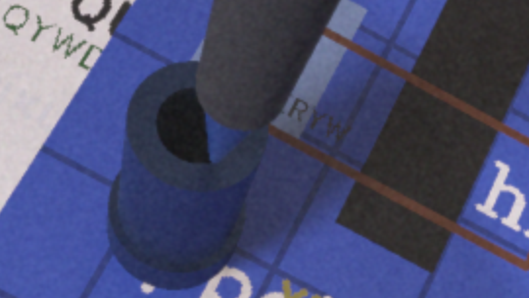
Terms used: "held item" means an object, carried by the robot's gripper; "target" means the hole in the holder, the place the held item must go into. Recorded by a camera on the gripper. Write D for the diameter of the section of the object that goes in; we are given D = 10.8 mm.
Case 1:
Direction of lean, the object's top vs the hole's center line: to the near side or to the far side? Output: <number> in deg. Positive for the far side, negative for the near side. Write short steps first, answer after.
Lower end at [215, 157]
50 mm back along its center line: [249, 66]
If it were straight, that would be at [260, 8]
The difference has a component of 55.9 px to the near side
At about 6.66 px/mm, that's 55.9 / 6.66 = 8.4 mm
Its top leans asin(8.4 / 50) = 10° that way, so its lower end points to the far side
Final answer: -10

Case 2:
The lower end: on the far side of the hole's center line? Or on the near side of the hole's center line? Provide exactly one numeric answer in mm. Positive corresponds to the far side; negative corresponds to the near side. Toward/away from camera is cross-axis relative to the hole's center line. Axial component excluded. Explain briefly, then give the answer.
Lower end at [215, 157], hole at [198, 125]
Gap along the axis ≈ 2.6 mm
Pushed straight in, it lands at [213, 163]
Its miss has a component of 31.9 px to the near side
Scale that way ≈ 5.11 px/mm
Offset = 31.9 / 5.11 = 6.2 mm
Final answer: -6.2
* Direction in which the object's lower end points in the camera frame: [-0.19, 0.11, 0.97]
